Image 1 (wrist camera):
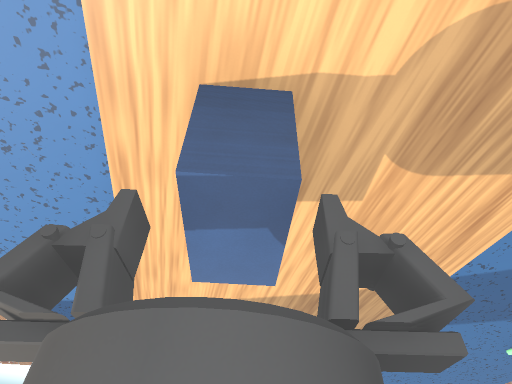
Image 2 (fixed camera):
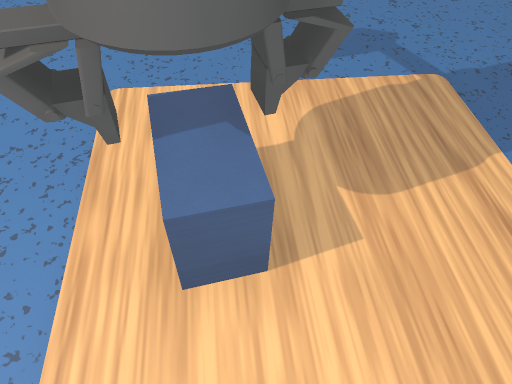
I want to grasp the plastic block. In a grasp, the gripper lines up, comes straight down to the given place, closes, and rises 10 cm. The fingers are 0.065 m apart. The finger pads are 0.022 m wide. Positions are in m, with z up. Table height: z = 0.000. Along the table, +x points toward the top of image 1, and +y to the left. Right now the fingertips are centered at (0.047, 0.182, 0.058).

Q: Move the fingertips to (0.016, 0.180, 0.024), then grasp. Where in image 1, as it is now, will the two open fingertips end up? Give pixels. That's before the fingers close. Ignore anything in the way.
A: (181, 198) and (306, 201)

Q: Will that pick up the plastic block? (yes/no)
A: yes

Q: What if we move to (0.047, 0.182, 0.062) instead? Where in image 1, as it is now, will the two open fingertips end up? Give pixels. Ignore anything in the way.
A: (141, 218) and (317, 223)

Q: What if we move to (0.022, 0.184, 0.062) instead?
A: (152, 255) and (305, 259)

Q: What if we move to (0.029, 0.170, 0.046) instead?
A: (188, 216) and (335, 219)

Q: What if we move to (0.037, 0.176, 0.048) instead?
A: (170, 207) and (324, 211)

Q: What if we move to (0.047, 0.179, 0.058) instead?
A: (153, 210) and (326, 214)

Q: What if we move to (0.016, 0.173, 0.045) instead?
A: (187, 232) and (324, 235)

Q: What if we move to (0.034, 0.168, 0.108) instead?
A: (159, 367) and (374, 373)
